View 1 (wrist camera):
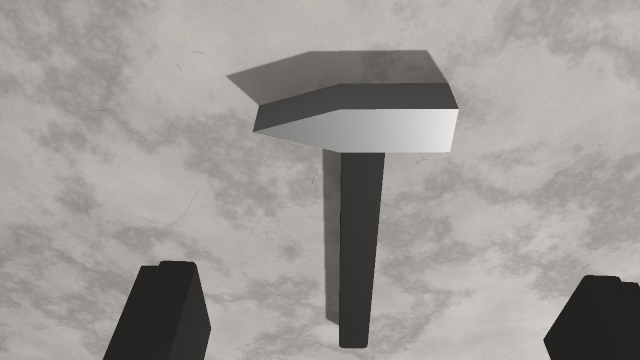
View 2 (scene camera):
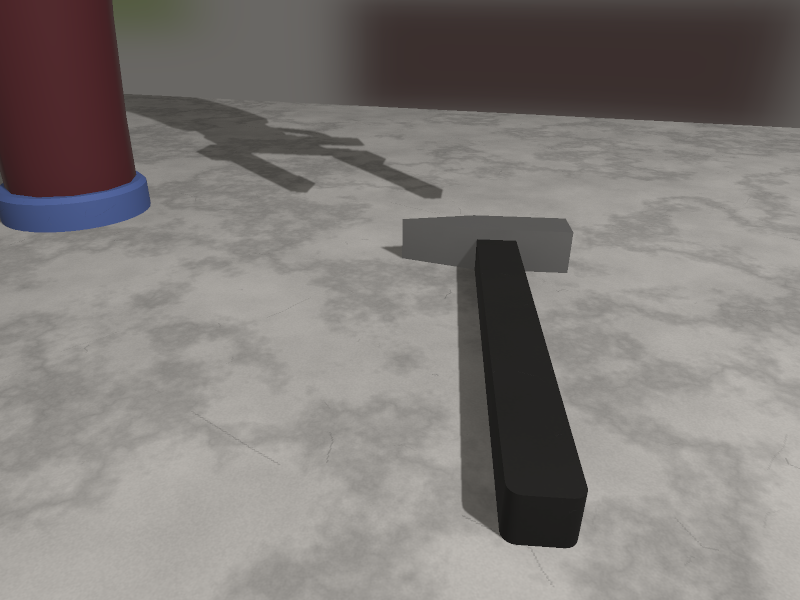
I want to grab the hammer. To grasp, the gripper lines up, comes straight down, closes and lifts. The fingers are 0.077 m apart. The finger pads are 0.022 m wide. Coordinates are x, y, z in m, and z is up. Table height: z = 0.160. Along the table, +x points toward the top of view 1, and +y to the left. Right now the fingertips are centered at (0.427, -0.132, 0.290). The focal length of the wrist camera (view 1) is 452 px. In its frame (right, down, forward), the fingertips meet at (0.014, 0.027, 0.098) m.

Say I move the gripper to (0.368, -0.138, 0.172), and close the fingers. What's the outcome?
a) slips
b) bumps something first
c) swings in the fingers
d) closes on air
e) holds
e

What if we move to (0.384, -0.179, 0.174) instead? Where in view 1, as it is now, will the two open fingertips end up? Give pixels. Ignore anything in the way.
(372, 146) and (535, 151)

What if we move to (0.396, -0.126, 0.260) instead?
(225, 273) and (472, 281)
